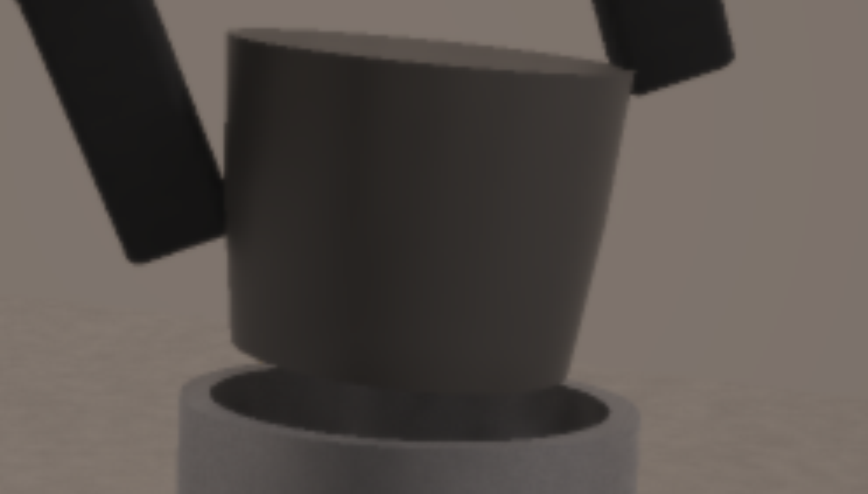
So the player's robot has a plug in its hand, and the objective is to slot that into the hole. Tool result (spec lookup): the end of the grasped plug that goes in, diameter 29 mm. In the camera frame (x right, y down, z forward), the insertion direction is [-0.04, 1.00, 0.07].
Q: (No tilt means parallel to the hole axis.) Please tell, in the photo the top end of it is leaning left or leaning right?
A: right
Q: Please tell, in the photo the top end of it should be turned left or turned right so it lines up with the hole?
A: left
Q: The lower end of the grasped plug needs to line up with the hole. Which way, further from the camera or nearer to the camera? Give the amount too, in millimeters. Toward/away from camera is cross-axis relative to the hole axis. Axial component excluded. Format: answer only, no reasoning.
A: nearer, 6.7 mm
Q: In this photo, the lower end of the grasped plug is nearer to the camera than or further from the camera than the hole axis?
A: further
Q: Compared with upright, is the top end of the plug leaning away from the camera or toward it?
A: toward
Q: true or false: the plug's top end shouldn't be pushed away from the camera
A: false
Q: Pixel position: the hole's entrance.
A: (408, 399)
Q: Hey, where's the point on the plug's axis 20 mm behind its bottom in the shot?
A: (425, 94)
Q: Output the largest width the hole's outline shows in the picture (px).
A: 401 px
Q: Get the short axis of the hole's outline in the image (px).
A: 77 px
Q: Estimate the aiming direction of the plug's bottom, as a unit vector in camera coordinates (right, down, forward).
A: [-0.09, 0.99, 0.10]
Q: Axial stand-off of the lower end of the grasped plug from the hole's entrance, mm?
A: 2.2 mm
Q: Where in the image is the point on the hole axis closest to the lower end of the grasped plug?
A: (409, 369)
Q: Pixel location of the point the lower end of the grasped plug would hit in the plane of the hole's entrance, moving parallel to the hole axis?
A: (397, 381)
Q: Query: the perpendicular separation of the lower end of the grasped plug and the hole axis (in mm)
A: 6.7 mm
